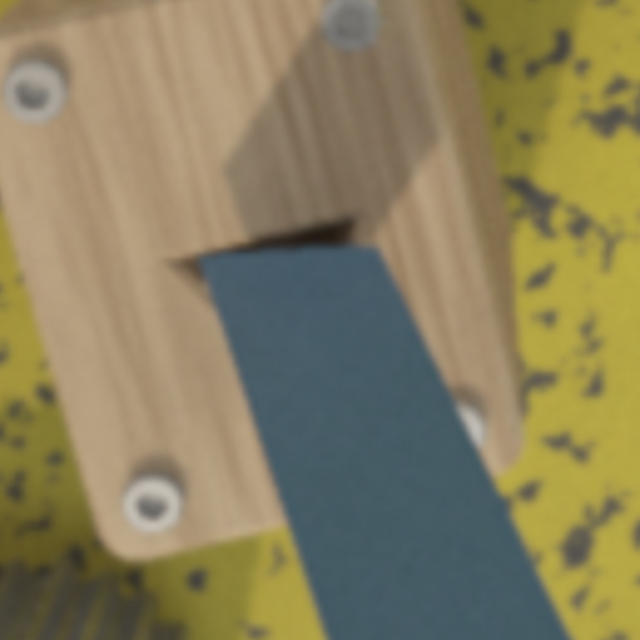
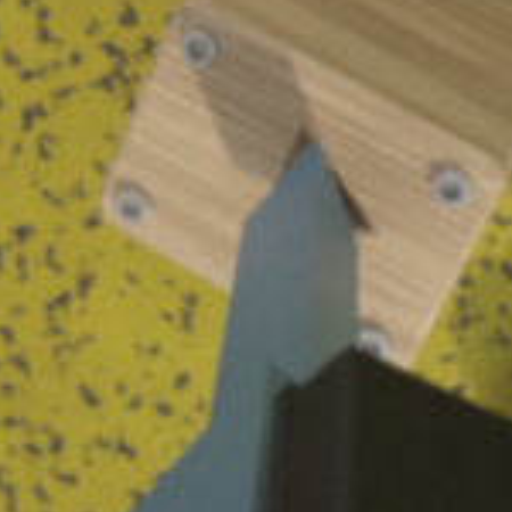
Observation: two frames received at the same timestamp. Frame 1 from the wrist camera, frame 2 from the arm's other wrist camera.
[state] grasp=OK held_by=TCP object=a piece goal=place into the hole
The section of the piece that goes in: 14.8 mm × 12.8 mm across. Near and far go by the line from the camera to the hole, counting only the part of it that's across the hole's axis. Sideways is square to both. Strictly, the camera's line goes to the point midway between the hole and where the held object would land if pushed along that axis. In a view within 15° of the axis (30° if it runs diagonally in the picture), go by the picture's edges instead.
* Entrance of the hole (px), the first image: (278,289)
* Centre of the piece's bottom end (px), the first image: (286,296)
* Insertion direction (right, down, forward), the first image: [-0.10, -0.20, 0.97]
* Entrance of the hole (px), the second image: (311,196)
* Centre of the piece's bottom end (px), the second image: (306,200)
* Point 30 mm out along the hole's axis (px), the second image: (222,316)
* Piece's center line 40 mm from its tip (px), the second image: (296,347)
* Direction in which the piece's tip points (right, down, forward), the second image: [0.02, -0.17, 0.99]
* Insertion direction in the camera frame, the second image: [0.32, -0.26, 0.91]
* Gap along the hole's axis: 2.8 mm
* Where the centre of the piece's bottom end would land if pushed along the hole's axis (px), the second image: (313,190)
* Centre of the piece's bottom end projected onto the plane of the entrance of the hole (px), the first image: (289,285)

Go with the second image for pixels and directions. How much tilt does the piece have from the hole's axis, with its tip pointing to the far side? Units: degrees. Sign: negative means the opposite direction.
14.9

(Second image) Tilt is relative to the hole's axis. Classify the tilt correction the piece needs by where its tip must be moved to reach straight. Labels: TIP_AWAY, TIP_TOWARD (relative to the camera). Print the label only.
TIP_TOWARD

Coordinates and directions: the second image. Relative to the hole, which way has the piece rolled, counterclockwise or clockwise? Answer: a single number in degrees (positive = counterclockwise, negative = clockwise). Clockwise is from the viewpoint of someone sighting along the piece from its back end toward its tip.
-16.5

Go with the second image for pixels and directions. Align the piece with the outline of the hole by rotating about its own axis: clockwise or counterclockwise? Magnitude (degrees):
Counterclockwise, 16.5°

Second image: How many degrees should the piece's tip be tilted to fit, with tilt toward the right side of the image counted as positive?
11.6°

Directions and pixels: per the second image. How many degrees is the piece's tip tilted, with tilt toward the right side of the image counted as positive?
-11.6°

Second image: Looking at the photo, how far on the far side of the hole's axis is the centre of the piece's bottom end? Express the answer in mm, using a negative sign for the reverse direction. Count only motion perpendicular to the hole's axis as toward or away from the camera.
-0.9

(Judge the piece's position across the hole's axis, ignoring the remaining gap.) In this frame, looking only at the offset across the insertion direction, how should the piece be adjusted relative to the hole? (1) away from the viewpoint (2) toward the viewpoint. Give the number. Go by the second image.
1
